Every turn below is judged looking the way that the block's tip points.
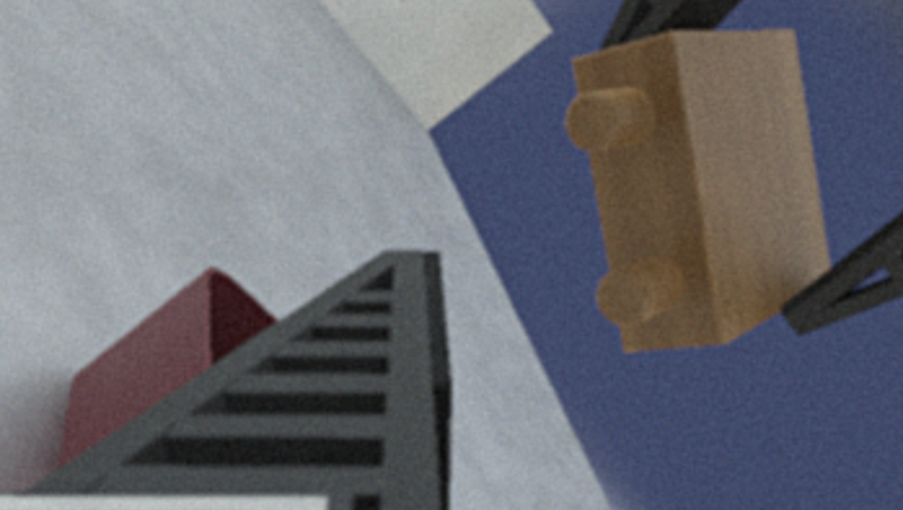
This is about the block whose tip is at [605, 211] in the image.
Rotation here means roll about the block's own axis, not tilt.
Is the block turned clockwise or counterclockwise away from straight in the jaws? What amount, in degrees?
Counterclockwise, 32 degrees

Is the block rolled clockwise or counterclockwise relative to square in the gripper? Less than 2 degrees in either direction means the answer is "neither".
Counterclockwise
